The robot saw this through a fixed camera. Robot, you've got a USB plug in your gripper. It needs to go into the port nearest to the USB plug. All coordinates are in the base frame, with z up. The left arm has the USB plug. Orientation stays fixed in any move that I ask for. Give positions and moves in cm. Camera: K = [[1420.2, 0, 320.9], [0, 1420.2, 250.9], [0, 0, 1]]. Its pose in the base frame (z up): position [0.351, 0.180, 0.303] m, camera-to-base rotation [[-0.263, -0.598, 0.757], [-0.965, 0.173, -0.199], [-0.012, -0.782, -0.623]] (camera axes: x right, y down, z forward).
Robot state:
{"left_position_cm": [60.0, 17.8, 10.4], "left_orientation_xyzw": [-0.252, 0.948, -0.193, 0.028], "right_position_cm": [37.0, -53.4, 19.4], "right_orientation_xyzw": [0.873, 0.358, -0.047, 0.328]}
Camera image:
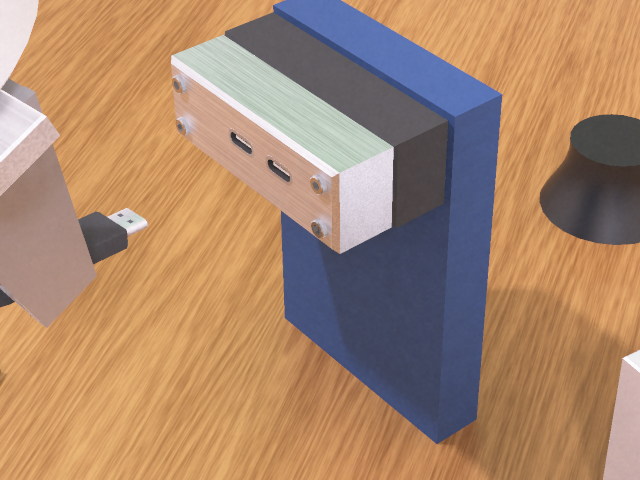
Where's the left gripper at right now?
[60.0, 17.8, 10.4]
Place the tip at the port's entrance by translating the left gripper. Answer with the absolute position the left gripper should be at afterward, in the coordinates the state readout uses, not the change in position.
[61.6, 14.1, 9.9]
